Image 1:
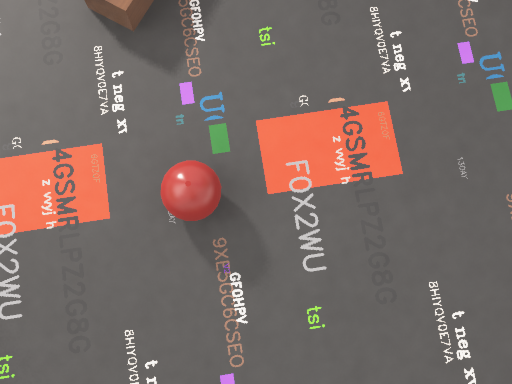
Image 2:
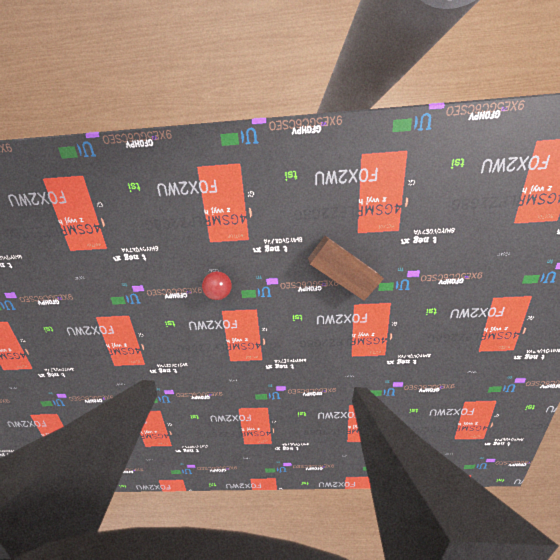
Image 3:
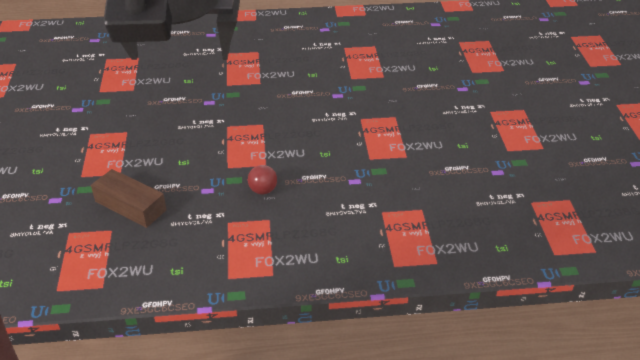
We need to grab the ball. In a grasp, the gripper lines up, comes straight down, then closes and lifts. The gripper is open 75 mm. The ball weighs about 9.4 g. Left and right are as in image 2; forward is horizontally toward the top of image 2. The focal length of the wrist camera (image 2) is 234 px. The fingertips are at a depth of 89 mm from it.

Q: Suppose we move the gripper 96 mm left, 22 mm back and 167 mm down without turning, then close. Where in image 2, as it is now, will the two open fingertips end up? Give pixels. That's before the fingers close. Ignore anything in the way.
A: [151, 282] and [220, 284]

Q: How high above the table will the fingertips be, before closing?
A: 17 mm

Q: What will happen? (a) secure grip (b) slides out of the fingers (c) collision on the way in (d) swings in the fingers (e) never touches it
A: c

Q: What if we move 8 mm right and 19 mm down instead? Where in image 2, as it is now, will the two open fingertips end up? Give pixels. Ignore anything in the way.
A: [195, 354] and [359, 360]

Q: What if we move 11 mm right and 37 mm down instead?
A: [213, 333] and [355, 337]
